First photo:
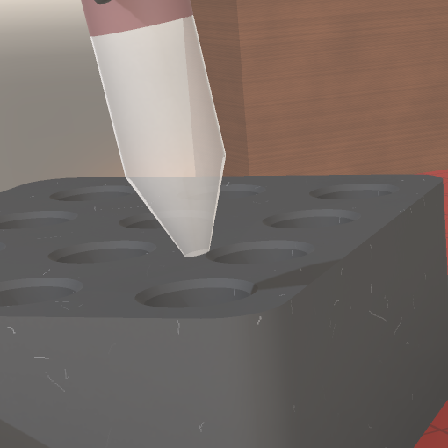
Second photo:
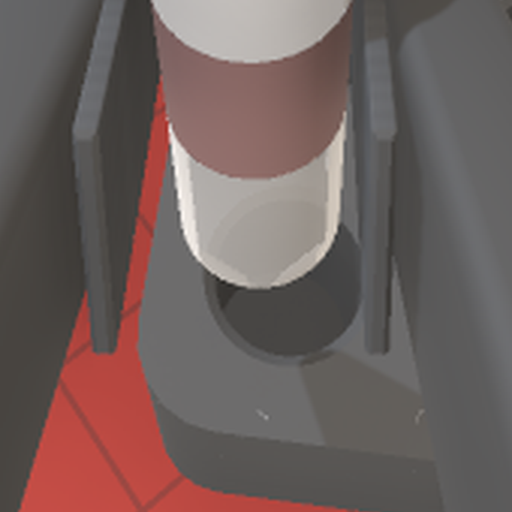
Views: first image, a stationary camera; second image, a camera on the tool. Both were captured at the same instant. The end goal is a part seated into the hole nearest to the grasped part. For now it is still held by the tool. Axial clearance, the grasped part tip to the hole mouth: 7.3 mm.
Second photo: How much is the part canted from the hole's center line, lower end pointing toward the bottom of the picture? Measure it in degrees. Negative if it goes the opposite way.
8

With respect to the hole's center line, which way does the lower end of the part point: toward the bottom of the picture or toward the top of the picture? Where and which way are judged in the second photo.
down

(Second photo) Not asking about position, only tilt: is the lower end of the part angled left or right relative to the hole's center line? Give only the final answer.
right

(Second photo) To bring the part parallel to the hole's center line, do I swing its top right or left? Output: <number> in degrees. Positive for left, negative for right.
-2

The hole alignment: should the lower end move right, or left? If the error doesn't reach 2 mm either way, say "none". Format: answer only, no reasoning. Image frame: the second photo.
right

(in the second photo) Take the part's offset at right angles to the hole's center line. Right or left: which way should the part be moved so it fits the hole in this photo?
right

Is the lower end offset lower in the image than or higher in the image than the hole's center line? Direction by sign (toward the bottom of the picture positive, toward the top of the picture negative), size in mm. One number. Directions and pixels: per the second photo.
2
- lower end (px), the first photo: [196, 253]
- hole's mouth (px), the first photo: [196, 292]
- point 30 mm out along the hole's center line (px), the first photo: [181, 110]
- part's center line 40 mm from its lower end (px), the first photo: [137, 6]
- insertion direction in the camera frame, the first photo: [0.05, 0.98, 0.21]
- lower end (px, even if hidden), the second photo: [262, 268]
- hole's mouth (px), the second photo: [290, 272]
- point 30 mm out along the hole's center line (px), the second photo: [301, 188]
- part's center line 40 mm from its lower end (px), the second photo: [255, 76]
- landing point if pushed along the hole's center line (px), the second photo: [261, 285]
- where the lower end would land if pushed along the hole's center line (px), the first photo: [200, 297]

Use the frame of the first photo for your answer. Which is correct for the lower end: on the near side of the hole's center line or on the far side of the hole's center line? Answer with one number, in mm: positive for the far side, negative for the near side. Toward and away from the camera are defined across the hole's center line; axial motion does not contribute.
-4
